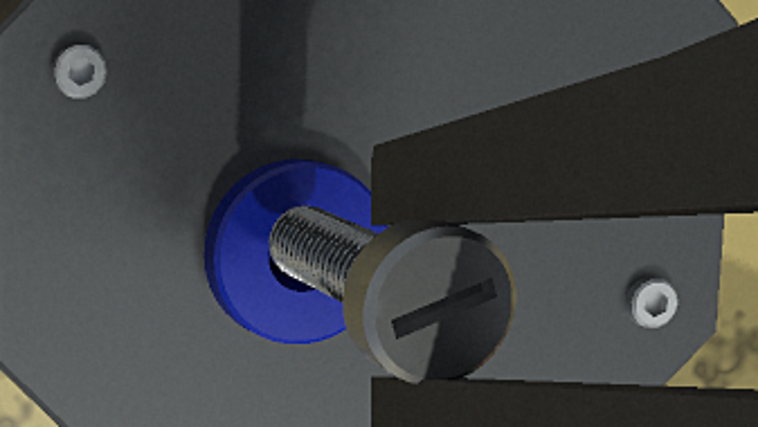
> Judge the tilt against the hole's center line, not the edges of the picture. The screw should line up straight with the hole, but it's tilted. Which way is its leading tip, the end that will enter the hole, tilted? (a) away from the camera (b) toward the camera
b
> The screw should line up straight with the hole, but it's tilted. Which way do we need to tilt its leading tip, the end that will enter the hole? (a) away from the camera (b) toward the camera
a
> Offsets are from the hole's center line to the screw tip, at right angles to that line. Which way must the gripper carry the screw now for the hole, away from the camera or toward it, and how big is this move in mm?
Away from the camera, 3 mm.
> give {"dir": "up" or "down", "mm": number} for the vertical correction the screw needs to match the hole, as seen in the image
{"dir": "down", "mm": 1}
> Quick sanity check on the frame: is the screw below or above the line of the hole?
Above
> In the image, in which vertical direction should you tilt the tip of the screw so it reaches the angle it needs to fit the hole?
Down
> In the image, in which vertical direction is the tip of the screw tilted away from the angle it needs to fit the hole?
Up
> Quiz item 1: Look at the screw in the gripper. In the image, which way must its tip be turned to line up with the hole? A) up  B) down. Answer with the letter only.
B
